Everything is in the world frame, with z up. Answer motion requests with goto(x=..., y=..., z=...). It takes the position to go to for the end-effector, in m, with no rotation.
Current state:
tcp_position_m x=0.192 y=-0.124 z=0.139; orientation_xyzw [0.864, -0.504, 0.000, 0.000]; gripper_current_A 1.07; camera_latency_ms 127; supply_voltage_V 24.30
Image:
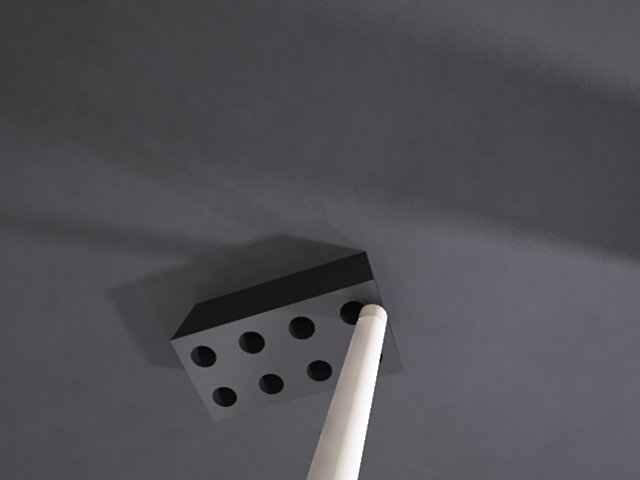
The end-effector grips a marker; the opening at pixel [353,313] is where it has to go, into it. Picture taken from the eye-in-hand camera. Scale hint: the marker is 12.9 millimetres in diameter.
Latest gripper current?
1.07 A

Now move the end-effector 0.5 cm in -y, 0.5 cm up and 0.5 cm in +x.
goto(x=0.197, y=-0.129, z=0.144)

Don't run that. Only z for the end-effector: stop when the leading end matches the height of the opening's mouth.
goto(x=0.192, y=-0.124, z=0.136)
